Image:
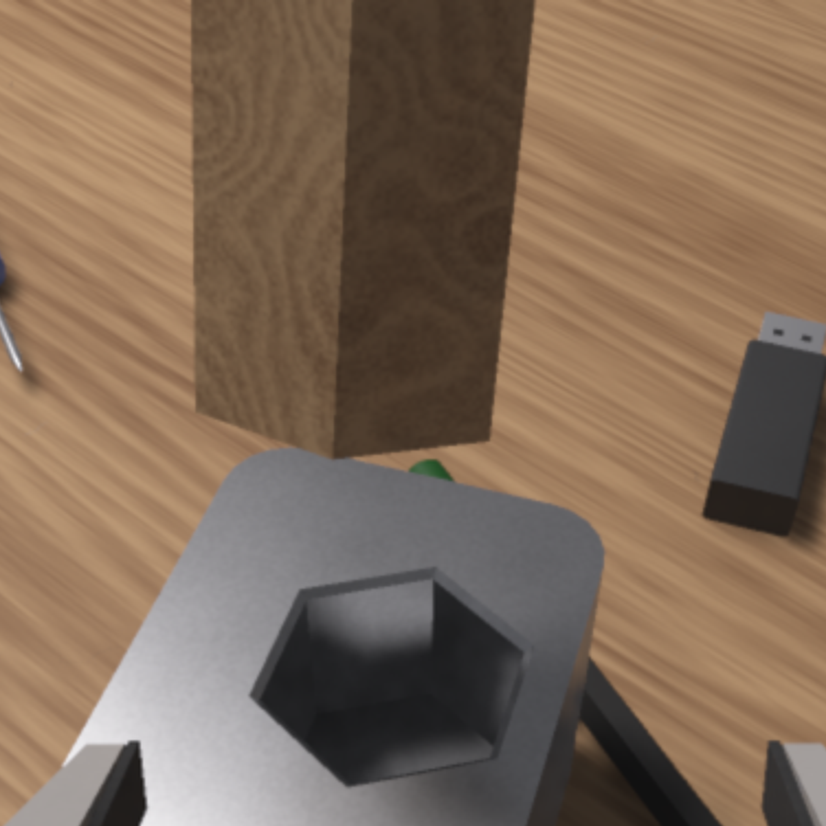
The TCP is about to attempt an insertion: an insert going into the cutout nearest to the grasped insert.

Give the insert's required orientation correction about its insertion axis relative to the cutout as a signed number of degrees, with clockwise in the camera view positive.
12°
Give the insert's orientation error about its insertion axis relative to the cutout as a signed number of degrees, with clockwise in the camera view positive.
-12°
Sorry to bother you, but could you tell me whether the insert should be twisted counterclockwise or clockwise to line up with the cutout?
Clockwise
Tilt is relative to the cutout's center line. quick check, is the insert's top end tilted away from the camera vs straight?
yes
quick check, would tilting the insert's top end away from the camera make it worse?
yes
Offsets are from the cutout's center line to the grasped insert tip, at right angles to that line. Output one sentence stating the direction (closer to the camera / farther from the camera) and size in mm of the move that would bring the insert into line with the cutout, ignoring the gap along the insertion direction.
Move it 3.2 mm closer to the camera.
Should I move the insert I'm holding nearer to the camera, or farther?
I should move it nearer.
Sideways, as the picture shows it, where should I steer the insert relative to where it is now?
Further right
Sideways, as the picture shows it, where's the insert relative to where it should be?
Too far left
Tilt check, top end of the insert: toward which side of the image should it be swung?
Left
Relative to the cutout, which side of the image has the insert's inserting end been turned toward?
Left
